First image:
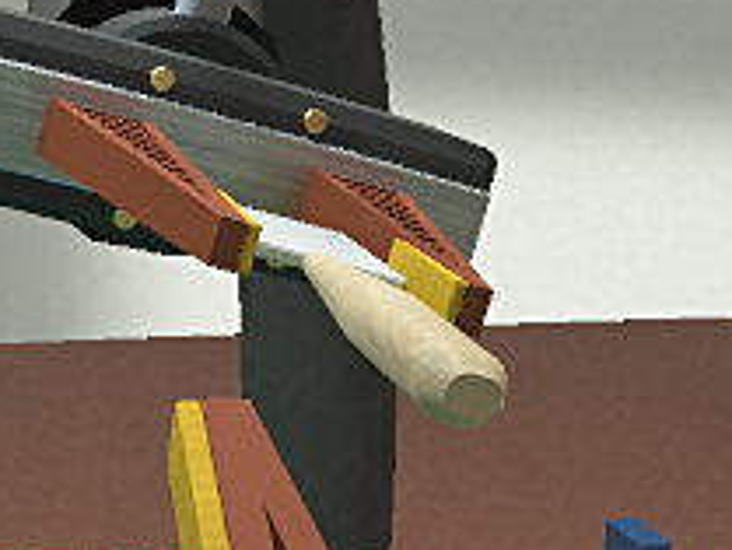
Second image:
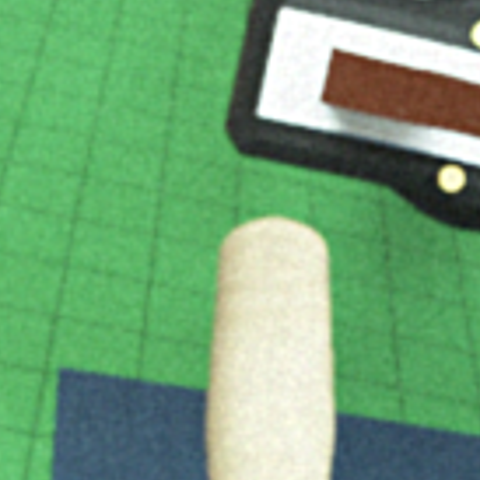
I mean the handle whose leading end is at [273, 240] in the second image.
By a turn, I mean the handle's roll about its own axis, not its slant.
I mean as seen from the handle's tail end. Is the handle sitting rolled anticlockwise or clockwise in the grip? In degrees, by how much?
0°
